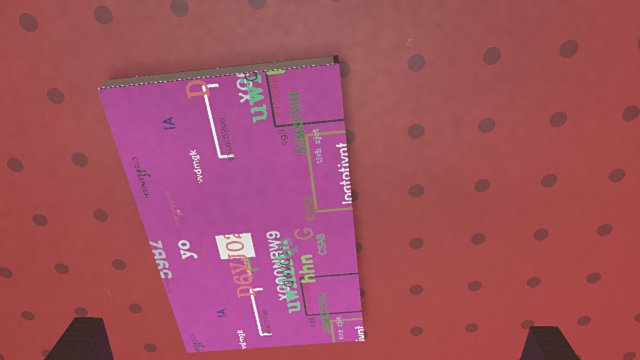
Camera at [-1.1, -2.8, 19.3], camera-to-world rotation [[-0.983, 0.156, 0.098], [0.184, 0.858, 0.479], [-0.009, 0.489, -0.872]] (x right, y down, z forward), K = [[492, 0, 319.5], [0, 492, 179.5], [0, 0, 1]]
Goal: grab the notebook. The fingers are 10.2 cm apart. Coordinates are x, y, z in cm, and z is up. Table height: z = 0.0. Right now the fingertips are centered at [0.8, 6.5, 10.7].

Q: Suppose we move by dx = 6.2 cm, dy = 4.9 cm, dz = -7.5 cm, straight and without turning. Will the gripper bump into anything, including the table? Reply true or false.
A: false
